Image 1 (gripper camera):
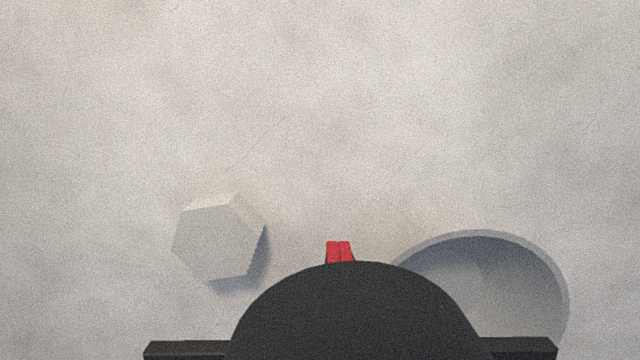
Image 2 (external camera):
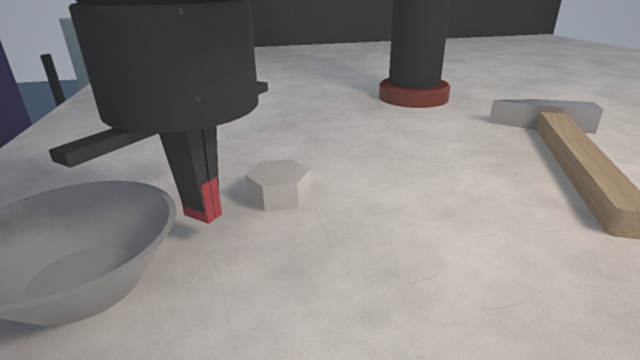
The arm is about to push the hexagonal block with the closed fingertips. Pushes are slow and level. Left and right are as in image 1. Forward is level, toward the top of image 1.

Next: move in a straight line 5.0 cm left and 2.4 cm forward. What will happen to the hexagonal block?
It slides, and turns counterclockwise by about 25° (seen from above).

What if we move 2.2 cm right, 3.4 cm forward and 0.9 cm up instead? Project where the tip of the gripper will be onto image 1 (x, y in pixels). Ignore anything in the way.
[386, 204]
